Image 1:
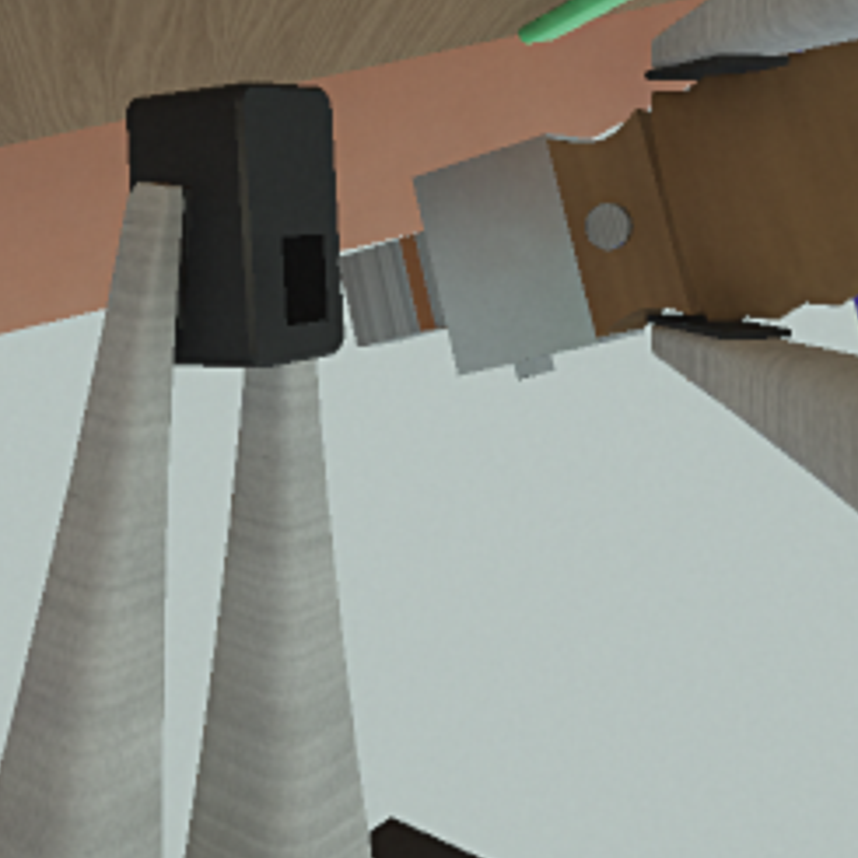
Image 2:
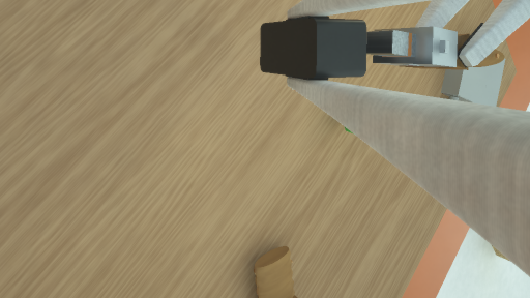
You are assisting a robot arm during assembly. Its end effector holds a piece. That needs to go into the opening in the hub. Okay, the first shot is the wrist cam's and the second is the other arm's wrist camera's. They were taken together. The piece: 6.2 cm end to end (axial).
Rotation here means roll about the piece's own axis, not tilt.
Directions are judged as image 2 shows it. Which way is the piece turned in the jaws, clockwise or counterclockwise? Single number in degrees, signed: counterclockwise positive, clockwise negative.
1
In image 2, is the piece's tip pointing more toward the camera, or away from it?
toward
